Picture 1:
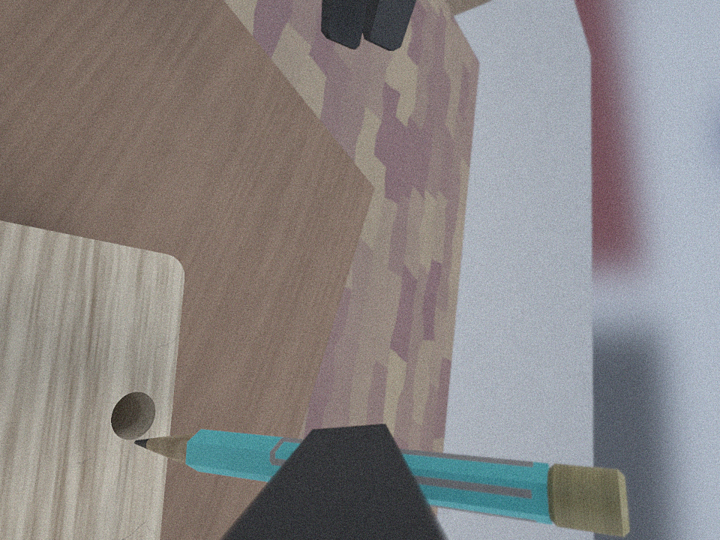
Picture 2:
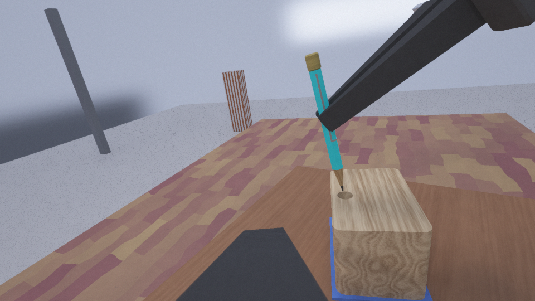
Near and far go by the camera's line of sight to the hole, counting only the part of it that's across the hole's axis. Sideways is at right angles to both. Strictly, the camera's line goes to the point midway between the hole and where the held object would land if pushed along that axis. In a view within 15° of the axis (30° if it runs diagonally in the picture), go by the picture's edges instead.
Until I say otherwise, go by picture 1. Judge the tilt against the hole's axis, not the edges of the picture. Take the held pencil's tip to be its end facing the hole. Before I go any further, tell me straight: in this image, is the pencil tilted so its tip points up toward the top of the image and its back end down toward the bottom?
No
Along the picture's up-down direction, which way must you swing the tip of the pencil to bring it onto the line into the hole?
Upward
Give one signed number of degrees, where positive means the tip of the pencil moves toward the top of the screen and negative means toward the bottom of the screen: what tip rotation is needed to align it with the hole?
4
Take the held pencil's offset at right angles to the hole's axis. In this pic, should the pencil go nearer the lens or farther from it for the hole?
Nearer
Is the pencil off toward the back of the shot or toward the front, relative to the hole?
Toward the back
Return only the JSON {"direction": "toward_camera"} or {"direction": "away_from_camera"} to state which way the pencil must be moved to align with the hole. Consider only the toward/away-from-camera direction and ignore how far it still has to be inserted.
{"direction": "toward_camera"}
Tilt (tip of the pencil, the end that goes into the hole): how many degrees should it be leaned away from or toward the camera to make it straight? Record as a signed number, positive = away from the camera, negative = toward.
8°
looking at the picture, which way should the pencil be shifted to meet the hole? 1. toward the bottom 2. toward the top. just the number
2
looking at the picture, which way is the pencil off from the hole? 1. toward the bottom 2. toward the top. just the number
1
